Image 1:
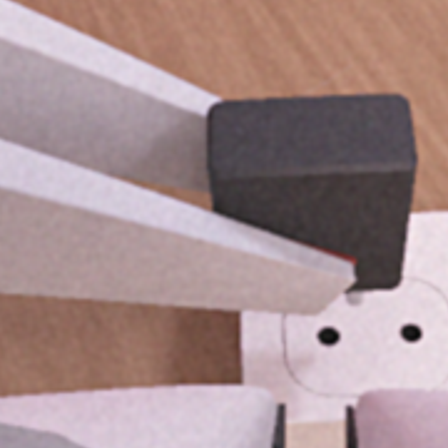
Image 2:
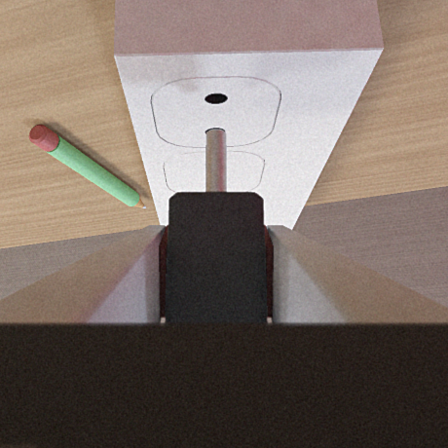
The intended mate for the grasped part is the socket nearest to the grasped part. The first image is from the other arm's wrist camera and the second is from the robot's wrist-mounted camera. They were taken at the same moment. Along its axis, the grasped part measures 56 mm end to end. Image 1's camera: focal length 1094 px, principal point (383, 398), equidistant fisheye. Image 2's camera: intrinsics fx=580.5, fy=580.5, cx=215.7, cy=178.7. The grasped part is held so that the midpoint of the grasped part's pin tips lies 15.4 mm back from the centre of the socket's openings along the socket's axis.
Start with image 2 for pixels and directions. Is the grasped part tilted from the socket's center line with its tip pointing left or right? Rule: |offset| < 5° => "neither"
neither

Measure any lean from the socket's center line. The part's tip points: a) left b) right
b

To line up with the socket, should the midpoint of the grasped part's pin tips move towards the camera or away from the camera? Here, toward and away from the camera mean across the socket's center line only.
Away

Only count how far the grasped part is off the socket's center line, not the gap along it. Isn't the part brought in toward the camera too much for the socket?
Yes

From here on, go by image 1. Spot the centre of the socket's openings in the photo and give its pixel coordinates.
(370, 334)

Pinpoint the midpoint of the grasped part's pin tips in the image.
(310, 301)

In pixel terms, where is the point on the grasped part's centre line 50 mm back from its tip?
(310, 153)

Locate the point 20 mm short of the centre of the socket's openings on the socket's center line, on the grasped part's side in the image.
(374, 284)

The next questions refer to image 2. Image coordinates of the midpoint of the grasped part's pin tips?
(216, 150)

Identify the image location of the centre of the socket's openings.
(215, 116)

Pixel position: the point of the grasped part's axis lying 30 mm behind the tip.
(216, 281)

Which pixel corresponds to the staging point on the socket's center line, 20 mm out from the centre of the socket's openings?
(218, 189)

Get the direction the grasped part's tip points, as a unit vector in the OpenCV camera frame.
[0.00, -0.94, 0.35]

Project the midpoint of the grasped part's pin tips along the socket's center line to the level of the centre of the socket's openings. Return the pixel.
(213, 90)

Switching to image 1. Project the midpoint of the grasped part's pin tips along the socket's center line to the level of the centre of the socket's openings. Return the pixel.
(310, 339)
